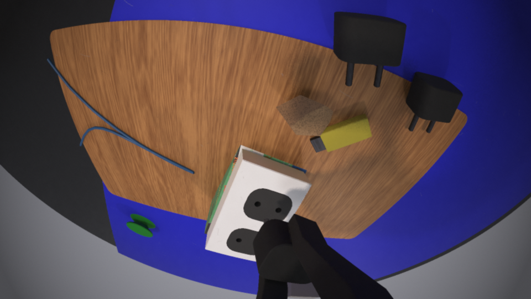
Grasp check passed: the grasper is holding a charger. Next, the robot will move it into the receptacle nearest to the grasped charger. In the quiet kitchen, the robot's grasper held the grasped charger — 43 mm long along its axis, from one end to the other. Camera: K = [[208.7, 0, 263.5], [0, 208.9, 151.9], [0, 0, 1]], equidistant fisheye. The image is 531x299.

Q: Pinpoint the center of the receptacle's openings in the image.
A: (268, 207)

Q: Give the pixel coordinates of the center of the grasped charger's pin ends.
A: (278, 224)

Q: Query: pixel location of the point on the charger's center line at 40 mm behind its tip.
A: (294, 263)

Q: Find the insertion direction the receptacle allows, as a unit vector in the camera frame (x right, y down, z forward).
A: [-0.12, -0.34, 0.93]

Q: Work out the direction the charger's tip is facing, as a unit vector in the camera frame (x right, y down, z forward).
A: [-0.16, -0.24, 0.96]

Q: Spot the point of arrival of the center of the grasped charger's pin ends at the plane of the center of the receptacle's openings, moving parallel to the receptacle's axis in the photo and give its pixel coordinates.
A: (271, 201)

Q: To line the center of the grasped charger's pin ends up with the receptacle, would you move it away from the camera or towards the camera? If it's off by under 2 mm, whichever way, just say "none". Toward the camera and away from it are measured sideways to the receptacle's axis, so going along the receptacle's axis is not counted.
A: away

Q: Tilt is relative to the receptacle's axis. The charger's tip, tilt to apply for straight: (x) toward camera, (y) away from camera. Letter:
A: x

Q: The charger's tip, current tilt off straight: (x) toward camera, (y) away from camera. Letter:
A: y

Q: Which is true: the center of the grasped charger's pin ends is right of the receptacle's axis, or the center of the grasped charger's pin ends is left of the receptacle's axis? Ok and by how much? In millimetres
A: right, 4.0 mm

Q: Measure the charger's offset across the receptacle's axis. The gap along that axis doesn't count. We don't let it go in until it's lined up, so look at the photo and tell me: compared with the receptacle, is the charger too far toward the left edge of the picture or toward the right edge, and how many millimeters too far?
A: Toward the right edge, 4.0 mm

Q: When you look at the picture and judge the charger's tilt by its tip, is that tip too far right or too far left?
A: The tip is too far left.

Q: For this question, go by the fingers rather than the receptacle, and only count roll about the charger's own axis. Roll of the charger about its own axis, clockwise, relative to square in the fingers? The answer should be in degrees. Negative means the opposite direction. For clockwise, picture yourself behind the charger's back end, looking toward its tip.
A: 0
